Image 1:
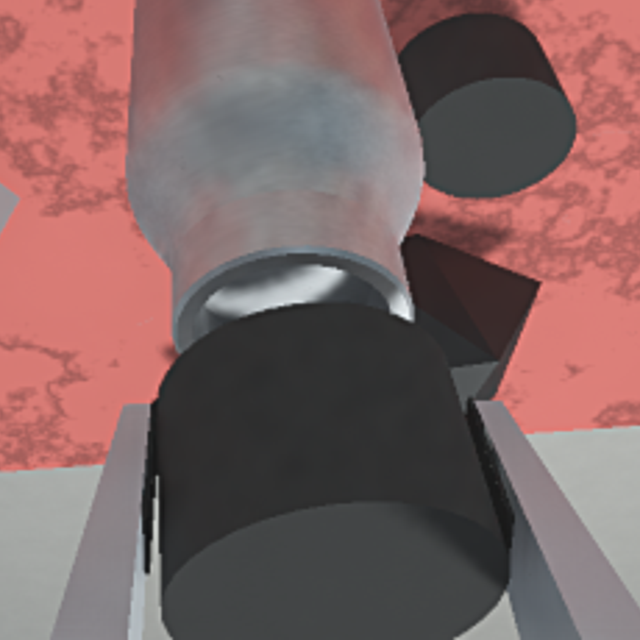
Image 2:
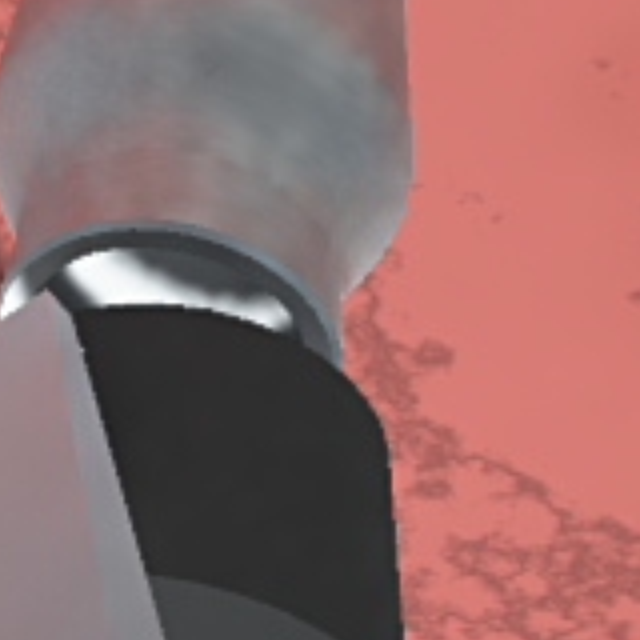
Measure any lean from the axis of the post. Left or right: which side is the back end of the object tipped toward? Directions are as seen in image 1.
Right
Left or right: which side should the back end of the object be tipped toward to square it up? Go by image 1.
Left
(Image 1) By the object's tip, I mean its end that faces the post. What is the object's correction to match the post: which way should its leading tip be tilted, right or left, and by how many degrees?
Right, 2 degrees
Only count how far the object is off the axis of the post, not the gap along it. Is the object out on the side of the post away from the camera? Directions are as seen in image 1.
No
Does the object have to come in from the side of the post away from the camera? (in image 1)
No
